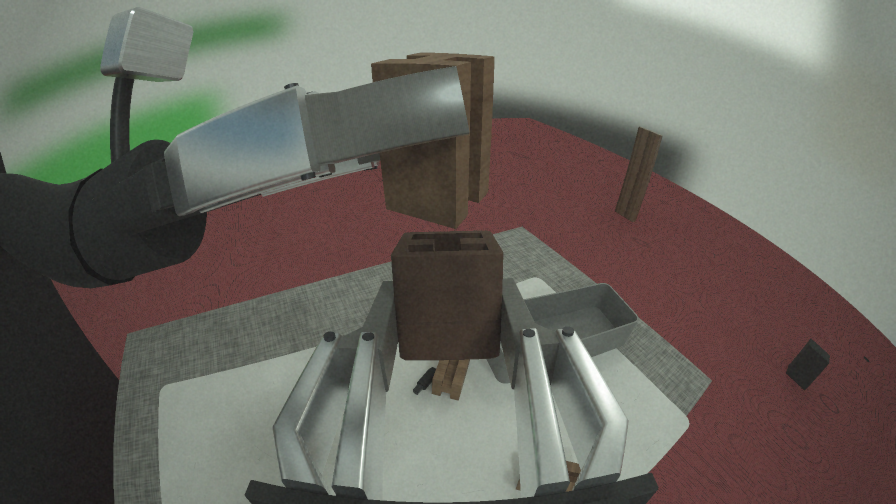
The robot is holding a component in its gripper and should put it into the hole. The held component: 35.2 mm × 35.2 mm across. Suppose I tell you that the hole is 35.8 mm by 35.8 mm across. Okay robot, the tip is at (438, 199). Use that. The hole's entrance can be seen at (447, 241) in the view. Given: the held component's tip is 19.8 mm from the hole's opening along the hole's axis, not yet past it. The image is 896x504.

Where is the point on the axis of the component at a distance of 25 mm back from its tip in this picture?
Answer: (437, 150)
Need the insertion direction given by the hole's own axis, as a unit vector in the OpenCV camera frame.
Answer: [0.02, 0.96, 0.26]
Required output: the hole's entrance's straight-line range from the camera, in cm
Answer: 16.3 cm
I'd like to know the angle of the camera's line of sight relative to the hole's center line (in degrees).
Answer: 76.6°
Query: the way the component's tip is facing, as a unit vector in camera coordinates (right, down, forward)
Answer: [0.01, 0.78, 0.63]
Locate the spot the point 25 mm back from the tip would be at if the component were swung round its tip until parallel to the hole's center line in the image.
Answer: (437, 146)
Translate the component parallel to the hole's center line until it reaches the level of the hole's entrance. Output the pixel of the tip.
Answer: (440, 241)
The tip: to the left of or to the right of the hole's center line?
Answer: left
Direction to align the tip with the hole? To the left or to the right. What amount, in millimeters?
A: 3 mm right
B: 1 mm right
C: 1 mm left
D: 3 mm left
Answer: A
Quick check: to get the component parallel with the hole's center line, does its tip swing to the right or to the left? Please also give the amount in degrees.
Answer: right, 0.3°
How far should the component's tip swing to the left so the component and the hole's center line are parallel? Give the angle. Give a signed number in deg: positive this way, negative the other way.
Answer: -0.3
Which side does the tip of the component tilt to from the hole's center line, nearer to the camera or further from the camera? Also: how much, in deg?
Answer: further, 24.0°
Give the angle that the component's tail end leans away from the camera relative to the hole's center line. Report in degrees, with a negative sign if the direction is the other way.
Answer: -24.0
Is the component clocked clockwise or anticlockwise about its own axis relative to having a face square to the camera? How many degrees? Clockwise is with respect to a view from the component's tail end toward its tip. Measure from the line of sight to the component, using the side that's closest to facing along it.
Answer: clockwise, 29.7°
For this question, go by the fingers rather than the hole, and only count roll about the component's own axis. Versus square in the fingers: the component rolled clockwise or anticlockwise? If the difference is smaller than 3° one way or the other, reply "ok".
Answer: clockwise
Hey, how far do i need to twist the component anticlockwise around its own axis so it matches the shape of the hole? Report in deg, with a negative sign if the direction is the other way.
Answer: 28.2
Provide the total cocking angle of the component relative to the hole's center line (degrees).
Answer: 24.0°
